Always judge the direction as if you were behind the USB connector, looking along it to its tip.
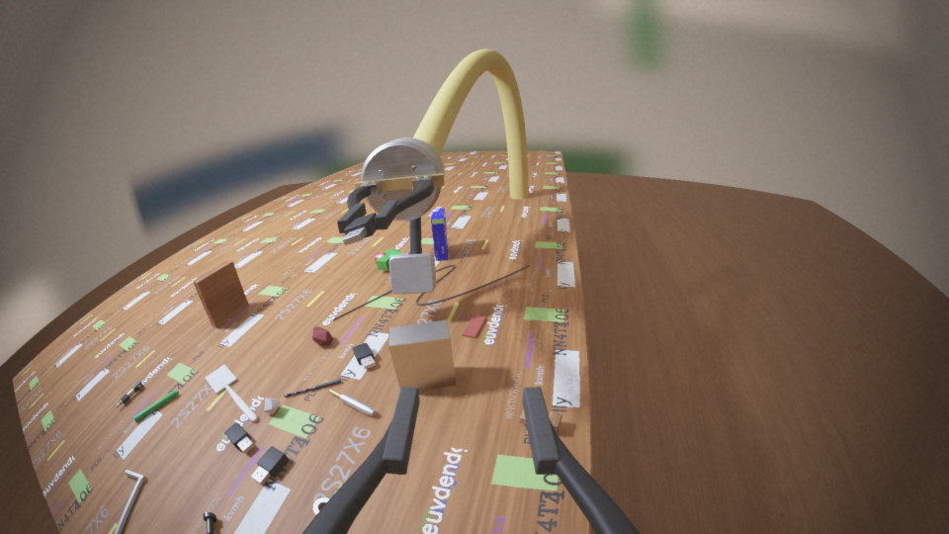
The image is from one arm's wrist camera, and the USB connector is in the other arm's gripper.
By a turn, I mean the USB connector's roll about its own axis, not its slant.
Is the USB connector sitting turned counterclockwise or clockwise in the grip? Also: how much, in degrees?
12.9° clockwise
